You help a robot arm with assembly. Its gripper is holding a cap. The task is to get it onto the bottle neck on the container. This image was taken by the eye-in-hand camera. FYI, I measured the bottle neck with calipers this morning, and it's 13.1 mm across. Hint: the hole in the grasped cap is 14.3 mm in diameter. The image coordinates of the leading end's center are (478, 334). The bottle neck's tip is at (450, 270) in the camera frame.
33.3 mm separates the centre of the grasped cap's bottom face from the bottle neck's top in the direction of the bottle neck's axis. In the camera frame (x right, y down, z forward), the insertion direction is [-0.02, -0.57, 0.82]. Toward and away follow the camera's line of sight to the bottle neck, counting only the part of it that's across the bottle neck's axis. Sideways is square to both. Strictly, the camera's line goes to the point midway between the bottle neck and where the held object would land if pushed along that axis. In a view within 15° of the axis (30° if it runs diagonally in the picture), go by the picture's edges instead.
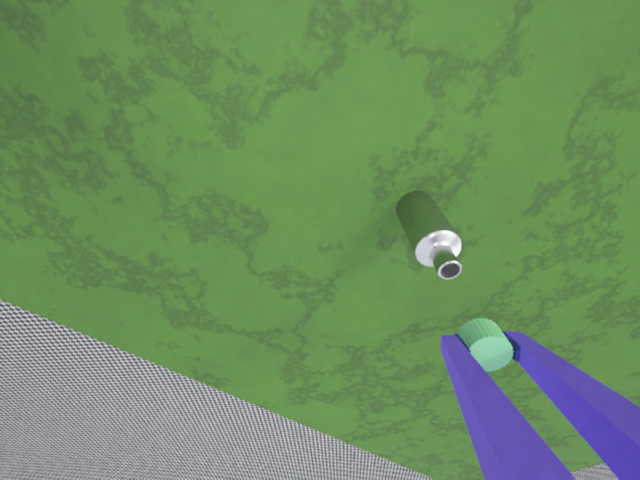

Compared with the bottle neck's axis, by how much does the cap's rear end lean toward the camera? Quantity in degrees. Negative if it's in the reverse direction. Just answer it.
14
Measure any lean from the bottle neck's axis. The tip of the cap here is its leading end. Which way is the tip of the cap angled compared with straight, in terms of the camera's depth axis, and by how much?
Away from the camera, 14°
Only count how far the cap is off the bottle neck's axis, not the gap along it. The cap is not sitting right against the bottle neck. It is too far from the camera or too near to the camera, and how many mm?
Too far from the camera, by 13.2 mm.
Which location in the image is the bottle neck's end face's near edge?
(446, 263)
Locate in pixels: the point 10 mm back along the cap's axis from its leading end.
(486, 348)
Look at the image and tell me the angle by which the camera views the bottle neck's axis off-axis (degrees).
46°
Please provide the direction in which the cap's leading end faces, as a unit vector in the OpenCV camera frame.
[0.09, -0.36, 0.93]
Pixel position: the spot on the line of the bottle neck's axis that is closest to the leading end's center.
(476, 317)
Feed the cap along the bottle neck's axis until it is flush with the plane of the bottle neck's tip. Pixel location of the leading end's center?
(453, 287)
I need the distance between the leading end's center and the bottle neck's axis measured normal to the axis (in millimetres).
13.6 mm
